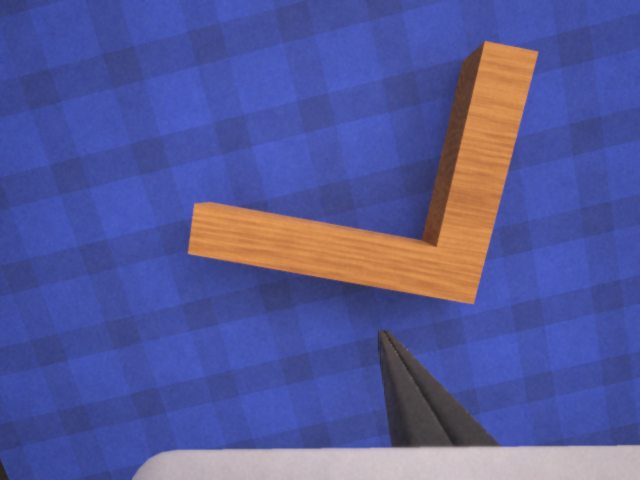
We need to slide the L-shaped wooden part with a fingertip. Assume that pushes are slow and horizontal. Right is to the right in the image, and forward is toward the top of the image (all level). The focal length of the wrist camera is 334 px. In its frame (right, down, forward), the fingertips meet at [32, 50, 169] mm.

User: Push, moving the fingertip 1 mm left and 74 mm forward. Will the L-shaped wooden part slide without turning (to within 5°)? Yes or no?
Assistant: Yes
